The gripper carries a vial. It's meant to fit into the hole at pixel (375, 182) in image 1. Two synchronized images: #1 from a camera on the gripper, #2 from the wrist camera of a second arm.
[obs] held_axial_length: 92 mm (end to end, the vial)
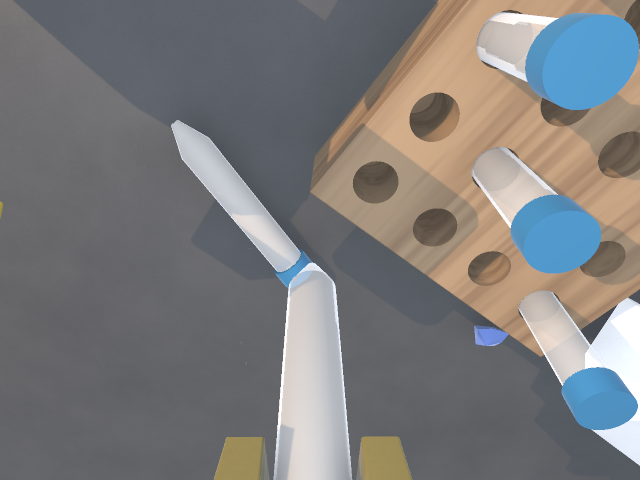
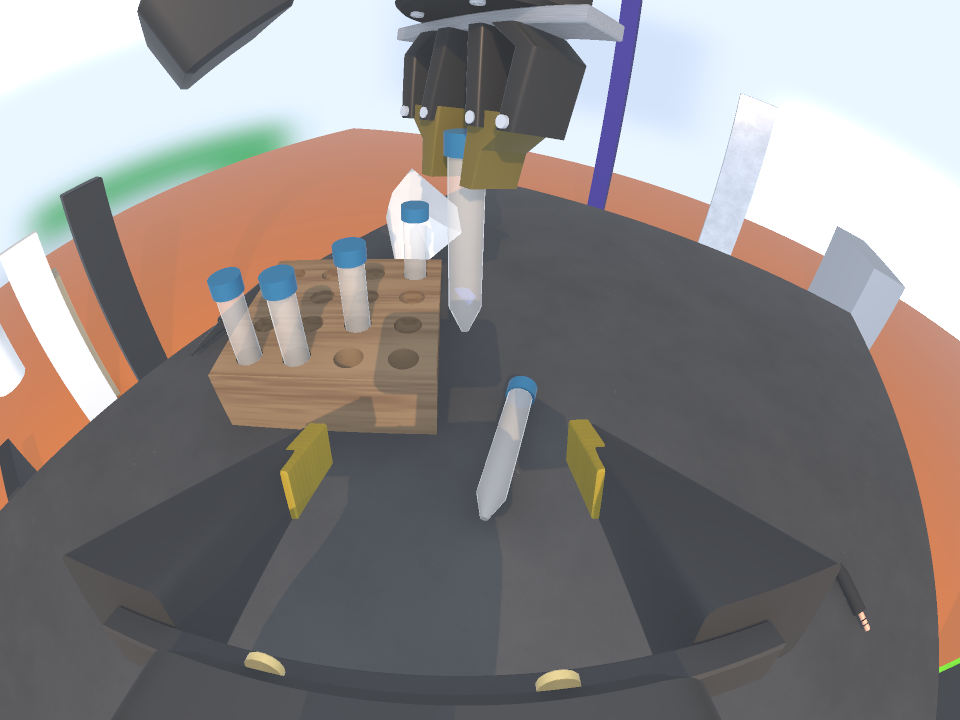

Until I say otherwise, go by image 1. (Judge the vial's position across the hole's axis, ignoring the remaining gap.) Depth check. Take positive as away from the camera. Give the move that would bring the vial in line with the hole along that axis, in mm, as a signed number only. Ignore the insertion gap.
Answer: -20.8
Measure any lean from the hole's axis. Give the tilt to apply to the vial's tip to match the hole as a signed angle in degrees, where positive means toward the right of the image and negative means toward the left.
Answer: +3°
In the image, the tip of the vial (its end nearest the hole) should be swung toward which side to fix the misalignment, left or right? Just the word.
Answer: right
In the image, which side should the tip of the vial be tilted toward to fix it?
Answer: Right
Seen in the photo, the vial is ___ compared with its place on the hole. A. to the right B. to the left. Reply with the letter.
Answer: B
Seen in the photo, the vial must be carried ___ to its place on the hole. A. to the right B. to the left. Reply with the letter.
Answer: A
